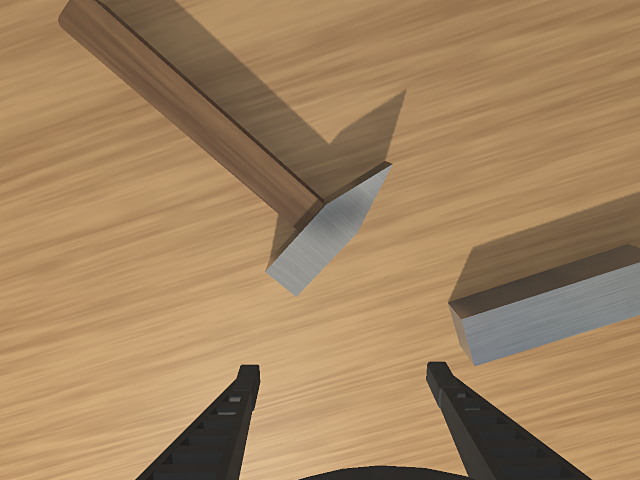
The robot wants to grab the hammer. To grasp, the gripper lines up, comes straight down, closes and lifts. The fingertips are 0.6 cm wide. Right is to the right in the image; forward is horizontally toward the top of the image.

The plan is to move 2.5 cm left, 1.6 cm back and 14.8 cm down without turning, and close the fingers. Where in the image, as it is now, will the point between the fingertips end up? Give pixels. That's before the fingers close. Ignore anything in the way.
(295, 274)

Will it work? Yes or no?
No
